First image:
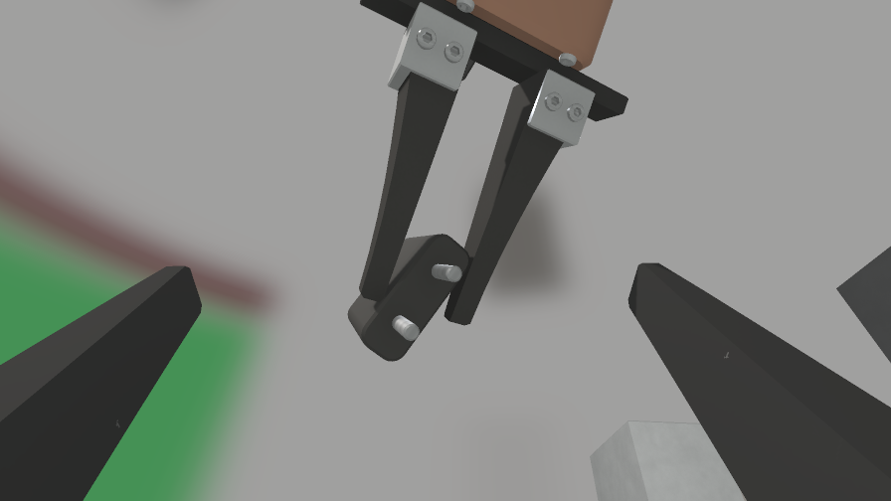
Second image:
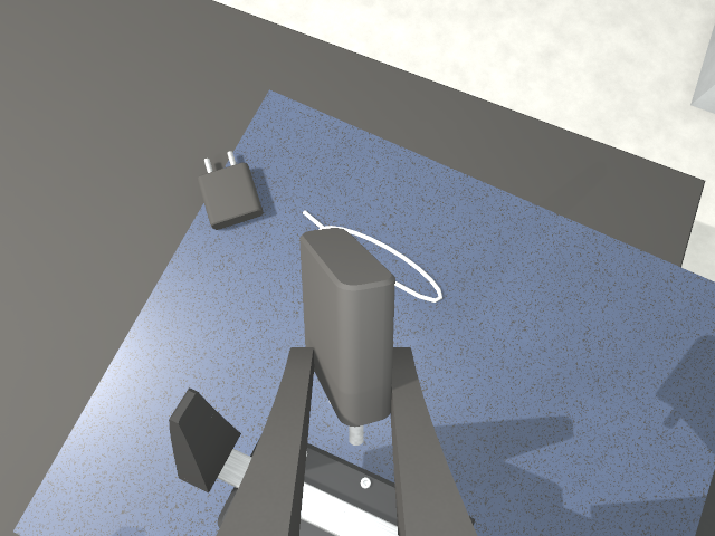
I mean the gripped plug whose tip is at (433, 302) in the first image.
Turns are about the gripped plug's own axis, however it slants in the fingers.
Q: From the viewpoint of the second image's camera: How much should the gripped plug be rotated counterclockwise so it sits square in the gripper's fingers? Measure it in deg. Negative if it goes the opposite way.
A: -21.1
